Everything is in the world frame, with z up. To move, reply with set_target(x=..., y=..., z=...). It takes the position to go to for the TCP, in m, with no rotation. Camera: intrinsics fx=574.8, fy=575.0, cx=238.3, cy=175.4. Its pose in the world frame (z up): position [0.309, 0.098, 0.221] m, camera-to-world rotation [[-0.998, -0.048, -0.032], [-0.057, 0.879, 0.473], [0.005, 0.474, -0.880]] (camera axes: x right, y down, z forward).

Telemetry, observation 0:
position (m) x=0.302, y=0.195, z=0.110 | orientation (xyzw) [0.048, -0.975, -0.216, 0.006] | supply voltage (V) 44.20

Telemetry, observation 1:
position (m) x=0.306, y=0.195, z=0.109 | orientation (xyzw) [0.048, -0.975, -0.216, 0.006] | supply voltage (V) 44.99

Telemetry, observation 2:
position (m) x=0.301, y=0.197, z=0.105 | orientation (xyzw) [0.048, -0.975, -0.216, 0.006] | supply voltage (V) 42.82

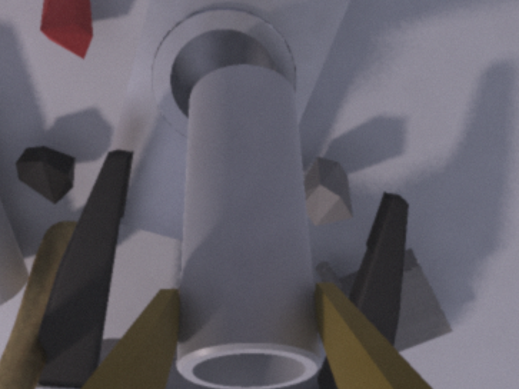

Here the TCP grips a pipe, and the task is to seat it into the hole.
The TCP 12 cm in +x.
set_target(x=0.421, y=0.197, z=0.105)
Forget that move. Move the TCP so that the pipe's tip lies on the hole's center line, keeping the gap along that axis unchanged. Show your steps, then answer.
Now at x=0.301, y=0.197, z=0.105
Move by x=0.007, y=-0.004, z=0.000
x: 0.301 + 0.007 = 0.308
y: 0.197 - 0.004 = 0.193
z: 0.105 + 0.000 = 0.105
Answer: set_target(x=0.308, y=0.193, z=0.105)
